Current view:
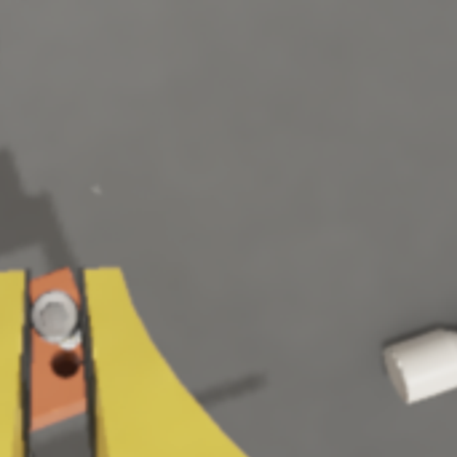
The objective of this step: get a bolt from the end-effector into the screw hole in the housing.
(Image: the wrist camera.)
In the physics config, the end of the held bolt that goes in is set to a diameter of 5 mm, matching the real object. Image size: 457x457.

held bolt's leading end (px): x=68, y=335
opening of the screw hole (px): x=65, y=363
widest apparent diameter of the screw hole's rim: 31 px
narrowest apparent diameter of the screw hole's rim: 31 px
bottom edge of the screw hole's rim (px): x=65, y=379
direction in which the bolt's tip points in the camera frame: [0.08, 0.23, 0.97]
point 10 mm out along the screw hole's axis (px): x=64, y=356
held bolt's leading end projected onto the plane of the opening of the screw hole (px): x=71, y=357
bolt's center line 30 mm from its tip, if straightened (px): x=63, y=304

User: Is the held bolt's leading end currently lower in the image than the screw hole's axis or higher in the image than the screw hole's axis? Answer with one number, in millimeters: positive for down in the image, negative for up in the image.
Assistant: -1

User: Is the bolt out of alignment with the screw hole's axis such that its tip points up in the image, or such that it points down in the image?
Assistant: up

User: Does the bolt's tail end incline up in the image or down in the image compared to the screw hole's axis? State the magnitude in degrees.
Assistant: down, 4°

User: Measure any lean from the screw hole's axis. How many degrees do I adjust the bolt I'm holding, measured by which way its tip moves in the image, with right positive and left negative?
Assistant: -2°
